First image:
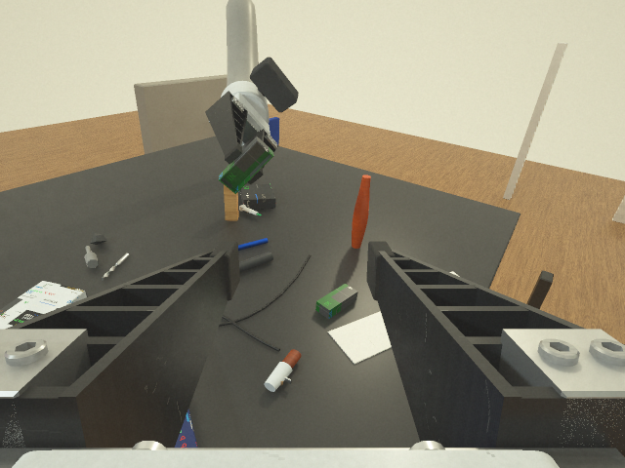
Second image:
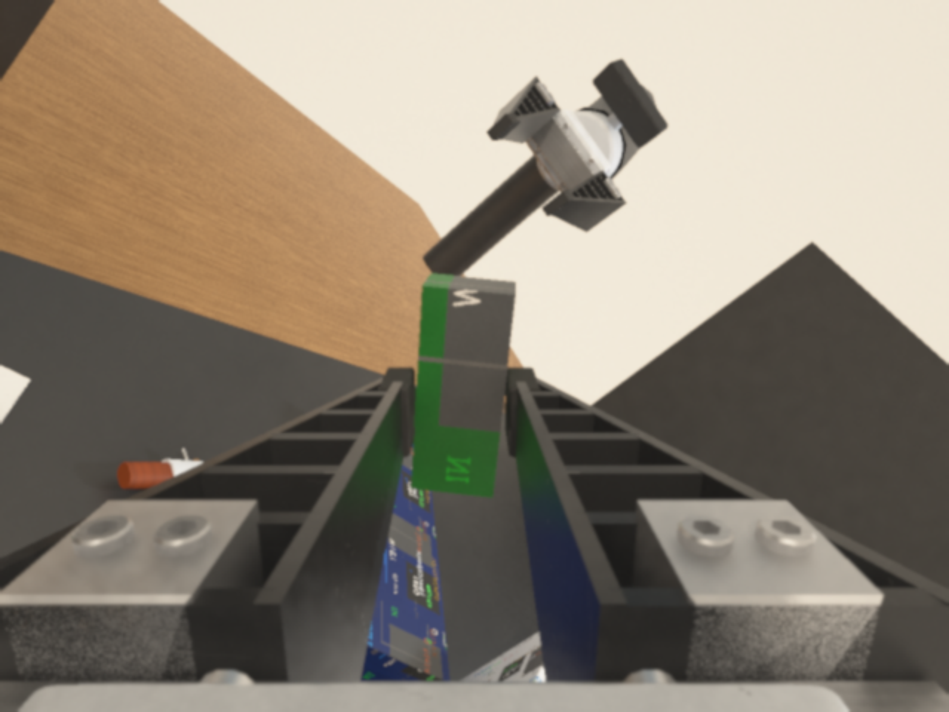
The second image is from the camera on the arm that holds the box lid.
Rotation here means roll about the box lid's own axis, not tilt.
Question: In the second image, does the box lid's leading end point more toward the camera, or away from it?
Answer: Away

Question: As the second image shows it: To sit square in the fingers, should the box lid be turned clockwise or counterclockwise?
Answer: Counterclockwise

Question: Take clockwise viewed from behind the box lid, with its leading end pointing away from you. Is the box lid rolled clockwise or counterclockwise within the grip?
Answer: Clockwise
